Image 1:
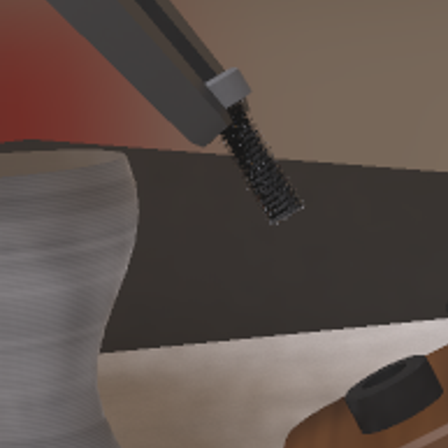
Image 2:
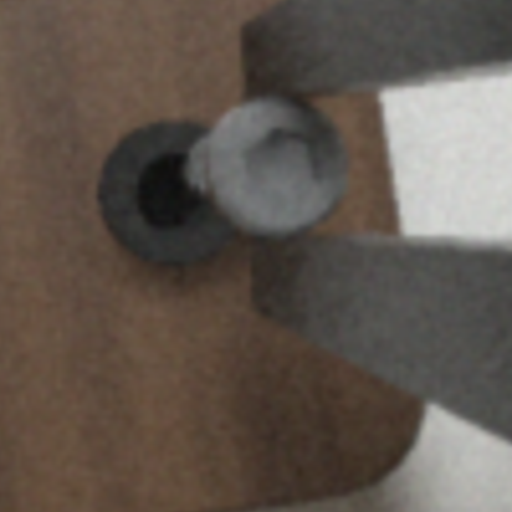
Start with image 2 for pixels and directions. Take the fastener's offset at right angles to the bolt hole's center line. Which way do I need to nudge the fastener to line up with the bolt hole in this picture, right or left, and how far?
Left, 0.9 mm
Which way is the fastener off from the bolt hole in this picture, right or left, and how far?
Right, 0.9 mm
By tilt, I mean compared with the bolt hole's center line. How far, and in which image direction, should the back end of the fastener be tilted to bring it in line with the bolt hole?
3° to the left
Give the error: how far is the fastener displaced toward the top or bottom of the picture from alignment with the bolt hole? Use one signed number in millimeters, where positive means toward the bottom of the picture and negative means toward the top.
-1.9 mm
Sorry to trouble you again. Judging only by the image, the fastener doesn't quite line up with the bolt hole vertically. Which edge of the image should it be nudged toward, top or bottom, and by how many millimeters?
Bottom, 1.9 mm
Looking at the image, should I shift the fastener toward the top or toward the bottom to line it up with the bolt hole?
Shift it toward the bottom of the image.
